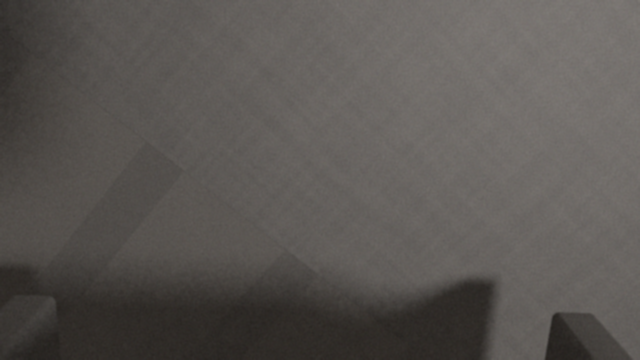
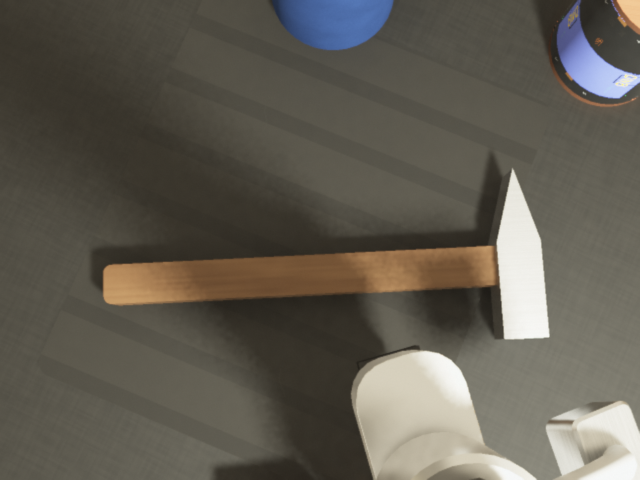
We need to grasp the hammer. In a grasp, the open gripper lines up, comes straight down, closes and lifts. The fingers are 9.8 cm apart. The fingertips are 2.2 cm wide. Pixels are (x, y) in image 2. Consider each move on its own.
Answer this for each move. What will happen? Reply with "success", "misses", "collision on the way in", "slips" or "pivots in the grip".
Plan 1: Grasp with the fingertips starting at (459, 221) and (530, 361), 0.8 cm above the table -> success
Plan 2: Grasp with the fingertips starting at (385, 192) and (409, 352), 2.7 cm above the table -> misses
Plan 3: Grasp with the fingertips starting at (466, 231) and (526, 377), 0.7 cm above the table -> success
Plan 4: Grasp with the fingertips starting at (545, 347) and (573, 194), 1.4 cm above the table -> slips
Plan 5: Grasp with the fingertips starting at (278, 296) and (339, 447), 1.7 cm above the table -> collision on the way in
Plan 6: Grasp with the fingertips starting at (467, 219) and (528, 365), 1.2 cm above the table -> success
